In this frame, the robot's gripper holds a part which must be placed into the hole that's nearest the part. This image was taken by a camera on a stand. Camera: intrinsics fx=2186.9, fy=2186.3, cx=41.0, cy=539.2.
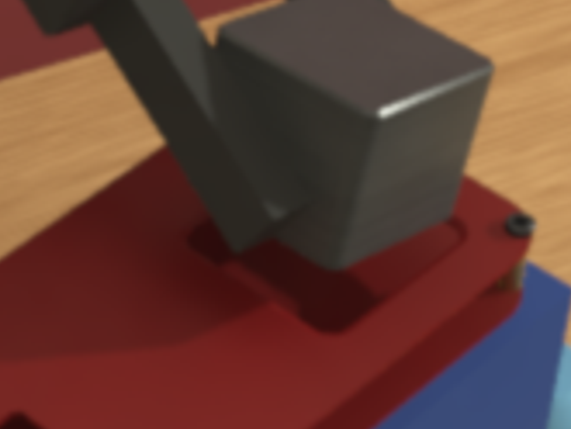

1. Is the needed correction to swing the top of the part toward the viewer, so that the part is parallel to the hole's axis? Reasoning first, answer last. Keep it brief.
Lower end at (318, 199)
30 mm back along its center line: (350, 71)
If it were straight, that would be at (326, 87)
The difference has a component of 21.3 px away from the viewer
At about 3.21 px/mm, that's 21.3 / 3.21 = 6.6 mm
Its top leans asin(6.6 / 30) = 13° that way, so its lower end points toward the viewer
Answer: yes
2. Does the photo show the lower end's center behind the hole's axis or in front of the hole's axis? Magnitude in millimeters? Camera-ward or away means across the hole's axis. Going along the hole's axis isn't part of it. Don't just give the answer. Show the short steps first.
Lower end at (318, 199), hole at (322, 233)
Gap along the axis ≈ 8.6 mm
Pushed straight in, it lands at (316, 229)
Its miss has a component of 4.3 px away from the viewer
Scale that way ≈ 3.23 px/mm
Offset = 4.3 / 3.23 = 1.3 mm
Answer: behind, 1.3 mm
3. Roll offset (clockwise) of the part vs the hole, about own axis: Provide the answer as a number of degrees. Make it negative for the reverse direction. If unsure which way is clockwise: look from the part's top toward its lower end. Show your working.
Across its lower end, its midline runs from (247, 156) to (393, 244)
Matched to the hole, that would run from (247, 156) to (393, 244)
So it's rolled about 0°
Answer: 0
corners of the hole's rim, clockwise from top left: (177, 236), (314, 137), (469, 230), (331, 338)
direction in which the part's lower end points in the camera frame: [-0.13, 0.76, 0.63]
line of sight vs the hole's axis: 47 degrees
